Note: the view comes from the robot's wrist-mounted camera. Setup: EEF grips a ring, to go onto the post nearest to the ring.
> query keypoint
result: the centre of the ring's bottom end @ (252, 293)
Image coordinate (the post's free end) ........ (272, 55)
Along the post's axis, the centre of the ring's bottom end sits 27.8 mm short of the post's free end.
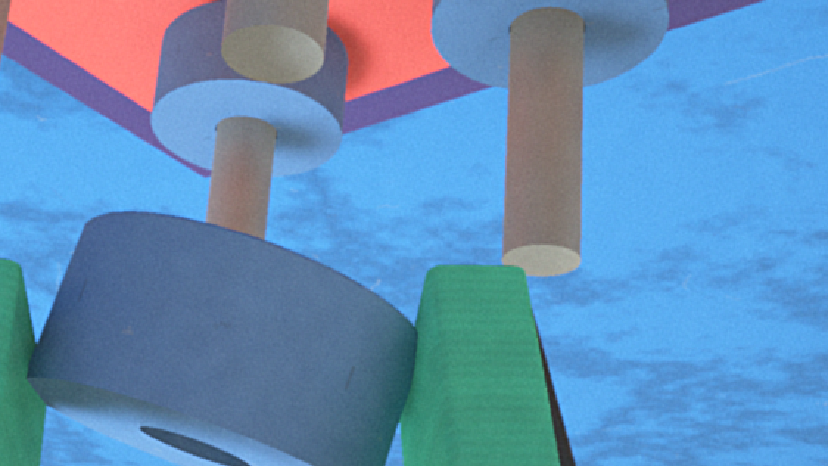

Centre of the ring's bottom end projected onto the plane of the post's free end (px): (277, 47)
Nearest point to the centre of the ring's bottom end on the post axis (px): (246, 298)

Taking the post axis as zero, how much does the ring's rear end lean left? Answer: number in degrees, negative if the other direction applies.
13

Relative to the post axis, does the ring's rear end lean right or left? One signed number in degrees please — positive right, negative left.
-13

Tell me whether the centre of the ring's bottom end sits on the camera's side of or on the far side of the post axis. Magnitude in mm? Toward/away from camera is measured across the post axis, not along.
Camera's side, 1 mm

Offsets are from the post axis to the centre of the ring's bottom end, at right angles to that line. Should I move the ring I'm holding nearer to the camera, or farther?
I should move it farther.

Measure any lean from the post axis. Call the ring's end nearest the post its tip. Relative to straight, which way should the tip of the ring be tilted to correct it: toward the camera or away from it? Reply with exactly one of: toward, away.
away

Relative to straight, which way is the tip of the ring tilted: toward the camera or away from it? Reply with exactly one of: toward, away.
toward
